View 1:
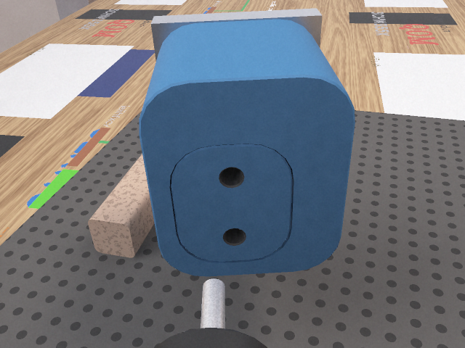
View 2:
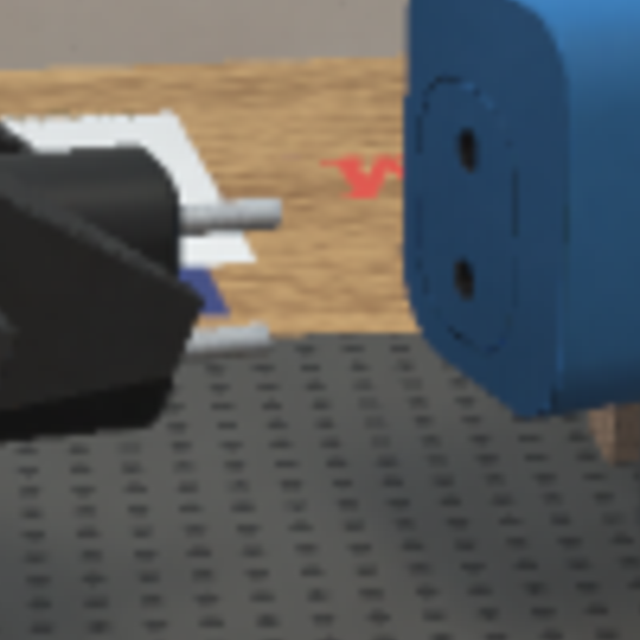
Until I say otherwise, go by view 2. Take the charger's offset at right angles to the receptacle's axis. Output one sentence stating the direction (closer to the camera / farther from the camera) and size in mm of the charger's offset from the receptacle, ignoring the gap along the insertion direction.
The charger is 8 mm farther from the camera.
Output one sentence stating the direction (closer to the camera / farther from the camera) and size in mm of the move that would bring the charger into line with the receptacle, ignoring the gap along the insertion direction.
Move it 8 mm closer to the camera.
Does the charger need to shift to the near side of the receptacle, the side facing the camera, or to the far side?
near
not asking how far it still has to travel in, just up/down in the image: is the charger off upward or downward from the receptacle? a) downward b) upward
a
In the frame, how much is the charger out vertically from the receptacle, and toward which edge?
5 mm, toward the bottom edge
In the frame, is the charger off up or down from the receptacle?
down
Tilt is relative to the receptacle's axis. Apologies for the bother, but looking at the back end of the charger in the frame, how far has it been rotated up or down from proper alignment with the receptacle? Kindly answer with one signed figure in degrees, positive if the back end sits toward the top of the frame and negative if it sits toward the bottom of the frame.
+2.9°
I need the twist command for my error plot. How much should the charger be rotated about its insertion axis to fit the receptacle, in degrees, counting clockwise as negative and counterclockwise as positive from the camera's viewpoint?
4.6°
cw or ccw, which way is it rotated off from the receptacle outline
cw
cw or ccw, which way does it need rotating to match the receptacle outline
ccw
